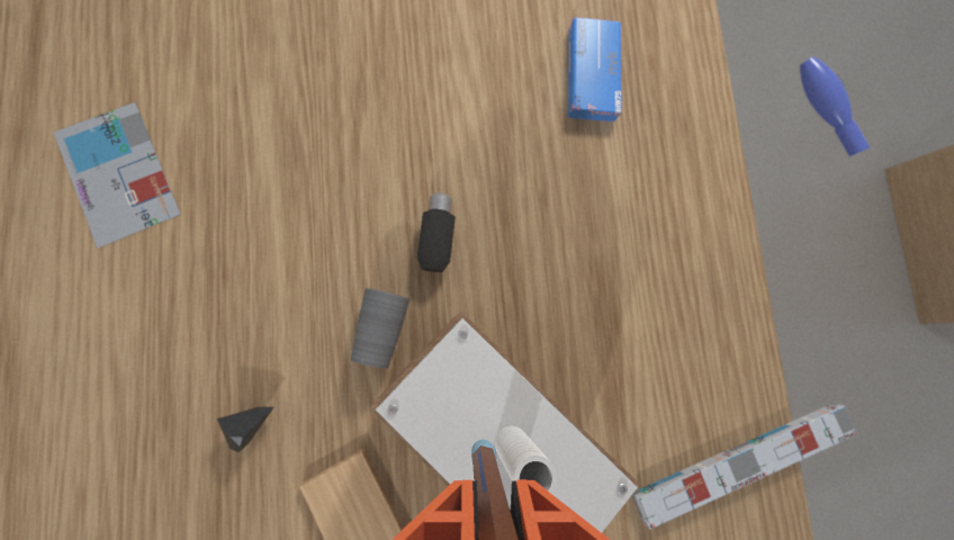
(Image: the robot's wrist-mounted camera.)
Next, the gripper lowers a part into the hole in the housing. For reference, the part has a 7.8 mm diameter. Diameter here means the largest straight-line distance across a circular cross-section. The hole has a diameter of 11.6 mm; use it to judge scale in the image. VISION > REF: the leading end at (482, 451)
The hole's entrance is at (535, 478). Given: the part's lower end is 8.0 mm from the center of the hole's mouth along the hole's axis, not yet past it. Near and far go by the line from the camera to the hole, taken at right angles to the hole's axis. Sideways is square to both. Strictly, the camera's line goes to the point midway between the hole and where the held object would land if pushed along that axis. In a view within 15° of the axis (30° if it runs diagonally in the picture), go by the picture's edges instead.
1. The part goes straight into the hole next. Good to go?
Not yet. Tilt the part's rear end 3° to the right and 3° away from the viewer, pivoting on its leading end. Shift the part 10.8 mm to the right and 19.7 mm away from the viewer. Then guide it straight in.
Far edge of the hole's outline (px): (544, 493)
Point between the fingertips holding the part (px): (493, 500)
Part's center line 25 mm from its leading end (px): (487, 474)
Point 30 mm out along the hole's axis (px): (561, 515)
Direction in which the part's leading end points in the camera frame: [0.00, 0.17, 0.99]
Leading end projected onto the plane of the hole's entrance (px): (480, 444)
